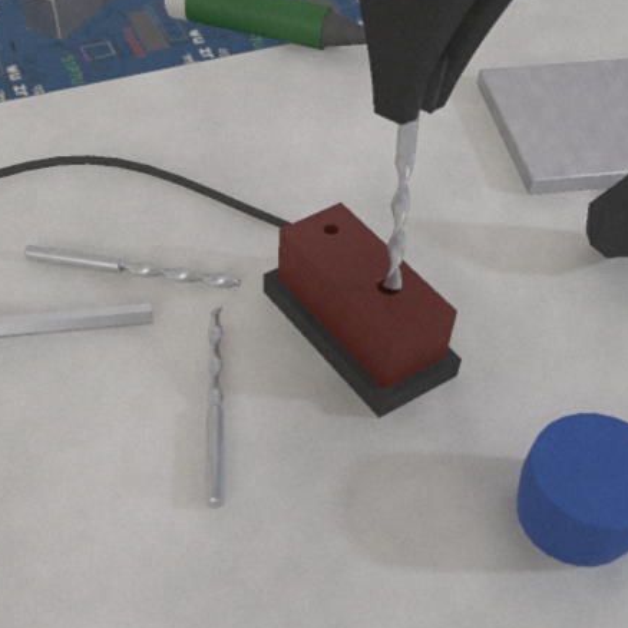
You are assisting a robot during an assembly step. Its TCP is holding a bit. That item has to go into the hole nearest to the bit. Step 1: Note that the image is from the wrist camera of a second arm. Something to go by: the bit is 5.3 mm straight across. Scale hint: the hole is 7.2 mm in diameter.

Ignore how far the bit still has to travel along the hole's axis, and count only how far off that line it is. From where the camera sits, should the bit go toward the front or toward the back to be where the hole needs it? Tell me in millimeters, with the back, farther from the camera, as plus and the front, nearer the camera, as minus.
+2.9 mm

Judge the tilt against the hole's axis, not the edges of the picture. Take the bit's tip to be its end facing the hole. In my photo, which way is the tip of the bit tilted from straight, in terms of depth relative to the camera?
Toward the camera

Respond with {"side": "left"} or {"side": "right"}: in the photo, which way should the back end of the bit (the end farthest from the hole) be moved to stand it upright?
{"side": "right"}

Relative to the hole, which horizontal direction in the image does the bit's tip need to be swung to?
Left

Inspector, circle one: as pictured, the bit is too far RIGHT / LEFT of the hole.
Right

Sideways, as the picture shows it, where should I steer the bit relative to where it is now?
Further left
